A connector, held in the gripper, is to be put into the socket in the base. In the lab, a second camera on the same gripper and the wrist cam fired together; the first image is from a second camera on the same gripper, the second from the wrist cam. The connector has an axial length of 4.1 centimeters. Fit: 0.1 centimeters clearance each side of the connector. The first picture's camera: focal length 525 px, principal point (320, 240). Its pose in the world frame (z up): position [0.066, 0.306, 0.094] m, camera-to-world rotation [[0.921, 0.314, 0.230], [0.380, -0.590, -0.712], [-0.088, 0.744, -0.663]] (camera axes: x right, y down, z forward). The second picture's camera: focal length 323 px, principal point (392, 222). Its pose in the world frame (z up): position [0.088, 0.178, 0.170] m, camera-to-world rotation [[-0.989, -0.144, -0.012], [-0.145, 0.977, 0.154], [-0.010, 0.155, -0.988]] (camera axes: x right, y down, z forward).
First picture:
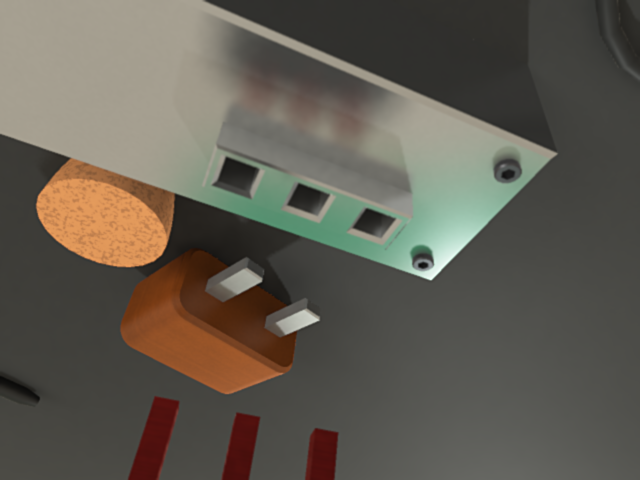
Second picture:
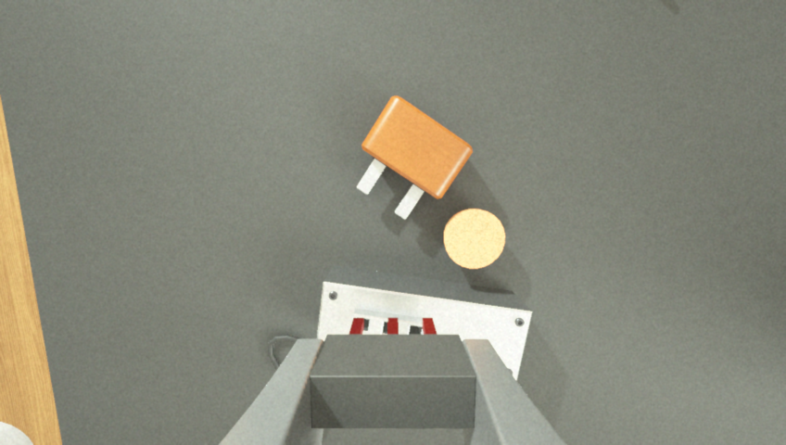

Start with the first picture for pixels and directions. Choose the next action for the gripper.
Twist the connector 8.3° clockwise, as seen from its rear end. Move the connector 4 mm right and 18 mm to the near side. Then push it straight in.
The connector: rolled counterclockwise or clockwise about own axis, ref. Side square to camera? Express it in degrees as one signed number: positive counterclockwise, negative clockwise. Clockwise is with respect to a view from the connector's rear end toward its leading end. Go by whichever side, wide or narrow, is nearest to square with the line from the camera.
-3.6
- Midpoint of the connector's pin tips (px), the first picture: (246, 418)
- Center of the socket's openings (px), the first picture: (307, 203)
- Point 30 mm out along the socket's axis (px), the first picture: (283, 370)
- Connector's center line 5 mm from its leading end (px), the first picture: (240, 452)
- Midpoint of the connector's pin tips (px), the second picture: (393, 322)
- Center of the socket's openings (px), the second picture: (388, 329)
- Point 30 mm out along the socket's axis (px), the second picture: (387, 369)
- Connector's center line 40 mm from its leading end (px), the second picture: (393, 399)
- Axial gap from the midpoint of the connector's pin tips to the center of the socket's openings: 30 mm
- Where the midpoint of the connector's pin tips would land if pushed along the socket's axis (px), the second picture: (393, 291)
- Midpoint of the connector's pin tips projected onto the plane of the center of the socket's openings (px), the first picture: (275, 265)
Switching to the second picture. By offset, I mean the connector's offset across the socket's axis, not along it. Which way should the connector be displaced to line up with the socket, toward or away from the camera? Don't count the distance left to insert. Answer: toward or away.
away
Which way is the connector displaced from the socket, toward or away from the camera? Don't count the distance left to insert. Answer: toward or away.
toward
